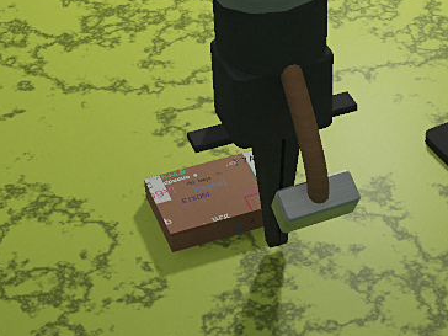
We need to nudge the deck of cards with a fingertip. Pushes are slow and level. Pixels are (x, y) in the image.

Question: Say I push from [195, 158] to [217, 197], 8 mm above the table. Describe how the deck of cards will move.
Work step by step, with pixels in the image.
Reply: In the image, it goes mostly down.
The center of mass is at [216, 198].
The push's line passes through the center of mass.
Pushing down, through the center of mass, slides it with almost no turn.
Answer: It slides along with almost no turn.
